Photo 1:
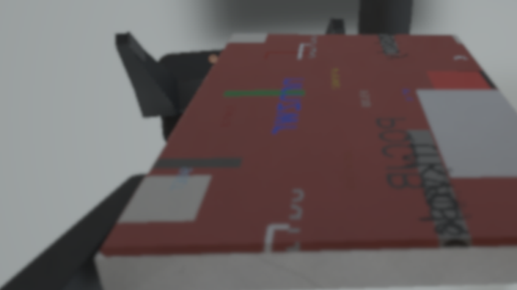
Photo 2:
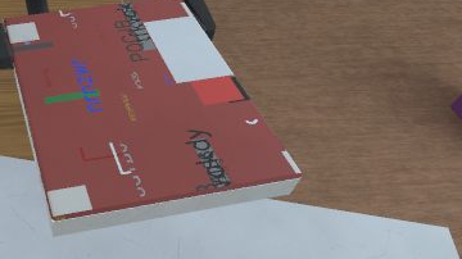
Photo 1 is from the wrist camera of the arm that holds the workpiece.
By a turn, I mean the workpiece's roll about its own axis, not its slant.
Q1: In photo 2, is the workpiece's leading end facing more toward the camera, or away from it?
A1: Toward

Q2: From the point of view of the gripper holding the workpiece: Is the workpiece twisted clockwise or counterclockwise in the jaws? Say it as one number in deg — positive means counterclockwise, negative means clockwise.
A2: -2

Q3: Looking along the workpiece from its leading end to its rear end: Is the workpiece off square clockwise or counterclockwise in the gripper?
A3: Counterclockwise
